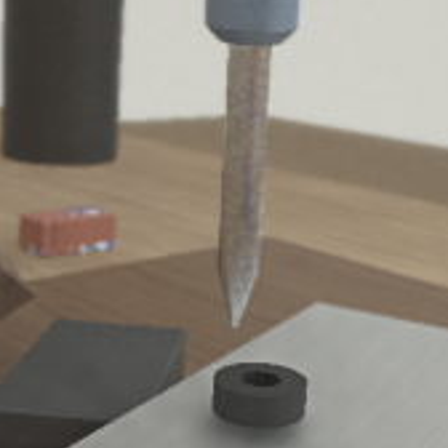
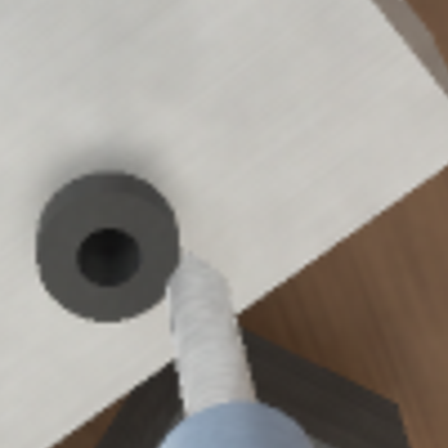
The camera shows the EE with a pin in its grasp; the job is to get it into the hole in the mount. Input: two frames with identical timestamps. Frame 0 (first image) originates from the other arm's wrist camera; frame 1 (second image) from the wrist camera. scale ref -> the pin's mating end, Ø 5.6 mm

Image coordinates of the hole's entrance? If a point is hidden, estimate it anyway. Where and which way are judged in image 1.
(260, 378)
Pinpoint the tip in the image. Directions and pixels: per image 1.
(234, 325)
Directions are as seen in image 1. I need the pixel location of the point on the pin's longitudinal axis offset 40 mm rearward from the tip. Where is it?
(250, 29)
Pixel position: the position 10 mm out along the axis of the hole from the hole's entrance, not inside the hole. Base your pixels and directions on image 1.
(264, 313)
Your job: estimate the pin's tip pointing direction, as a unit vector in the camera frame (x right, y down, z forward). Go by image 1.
[-0.05, 0.96, 0.28]
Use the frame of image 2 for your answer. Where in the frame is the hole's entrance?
(108, 257)
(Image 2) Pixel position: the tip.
(189, 255)
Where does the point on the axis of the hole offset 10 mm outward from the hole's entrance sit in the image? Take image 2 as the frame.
(111, 305)
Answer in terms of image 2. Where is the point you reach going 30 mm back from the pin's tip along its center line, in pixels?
(221, 409)
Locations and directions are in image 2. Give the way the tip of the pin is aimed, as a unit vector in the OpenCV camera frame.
[-0.08, -0.30, 0.95]
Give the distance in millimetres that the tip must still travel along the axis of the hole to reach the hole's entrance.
10.4 mm
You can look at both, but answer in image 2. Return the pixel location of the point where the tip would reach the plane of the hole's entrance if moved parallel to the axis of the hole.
(183, 208)
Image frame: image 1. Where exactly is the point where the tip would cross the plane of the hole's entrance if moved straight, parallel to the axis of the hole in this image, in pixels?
(230, 396)
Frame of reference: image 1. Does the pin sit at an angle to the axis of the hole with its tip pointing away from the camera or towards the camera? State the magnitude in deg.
away, 3°
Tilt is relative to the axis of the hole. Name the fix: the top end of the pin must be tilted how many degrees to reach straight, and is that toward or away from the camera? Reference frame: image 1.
3 degrees away from the camera
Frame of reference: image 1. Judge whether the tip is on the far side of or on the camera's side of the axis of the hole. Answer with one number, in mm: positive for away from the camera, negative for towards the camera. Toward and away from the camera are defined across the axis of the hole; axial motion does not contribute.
-7.7
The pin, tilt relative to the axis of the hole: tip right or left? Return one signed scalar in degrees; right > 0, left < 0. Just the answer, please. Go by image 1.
0
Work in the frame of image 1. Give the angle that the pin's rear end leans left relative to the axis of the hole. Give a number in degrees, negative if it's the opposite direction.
0
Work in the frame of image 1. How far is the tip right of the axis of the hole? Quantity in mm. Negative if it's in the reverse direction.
-4.1
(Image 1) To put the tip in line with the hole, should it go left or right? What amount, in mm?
right, 4.1 mm
